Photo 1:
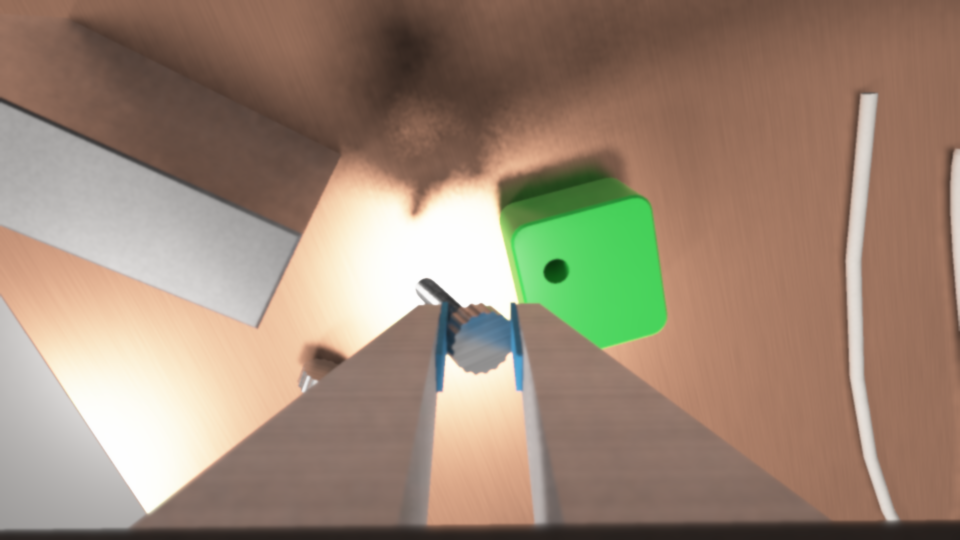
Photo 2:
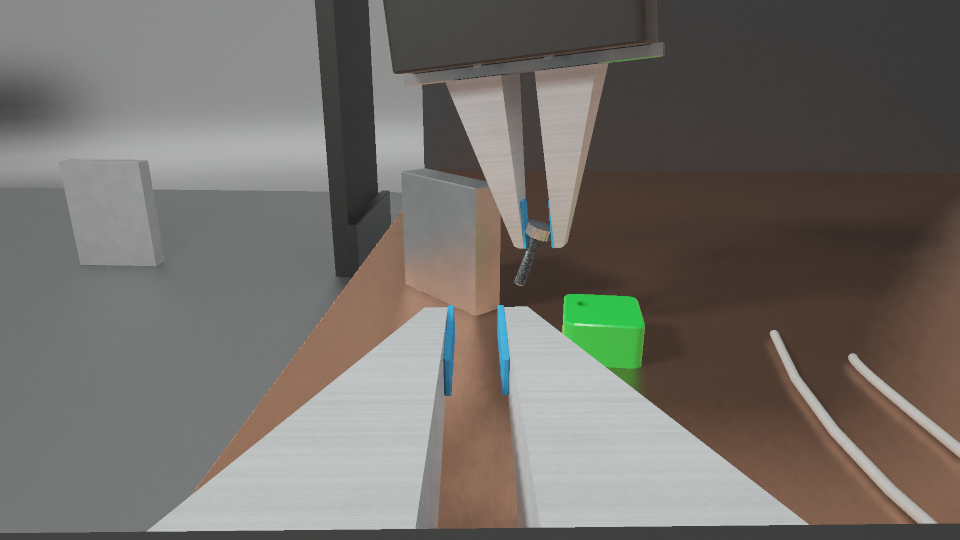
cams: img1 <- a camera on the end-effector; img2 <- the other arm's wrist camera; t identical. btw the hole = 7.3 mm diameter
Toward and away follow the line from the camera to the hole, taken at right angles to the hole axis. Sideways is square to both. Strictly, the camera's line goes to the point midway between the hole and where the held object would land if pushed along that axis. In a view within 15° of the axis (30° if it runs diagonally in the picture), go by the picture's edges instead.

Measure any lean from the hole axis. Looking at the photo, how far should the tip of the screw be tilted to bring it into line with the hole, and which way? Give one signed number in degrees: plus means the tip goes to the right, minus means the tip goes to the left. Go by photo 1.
17°

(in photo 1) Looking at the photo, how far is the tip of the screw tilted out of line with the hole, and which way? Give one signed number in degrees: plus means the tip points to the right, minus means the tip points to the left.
-17°

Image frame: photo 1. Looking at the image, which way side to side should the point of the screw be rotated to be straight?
Right

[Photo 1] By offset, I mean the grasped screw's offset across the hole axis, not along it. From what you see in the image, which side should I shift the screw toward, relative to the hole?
The right

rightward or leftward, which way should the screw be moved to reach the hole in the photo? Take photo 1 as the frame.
rightward

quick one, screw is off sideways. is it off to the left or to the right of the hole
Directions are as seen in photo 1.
to the left
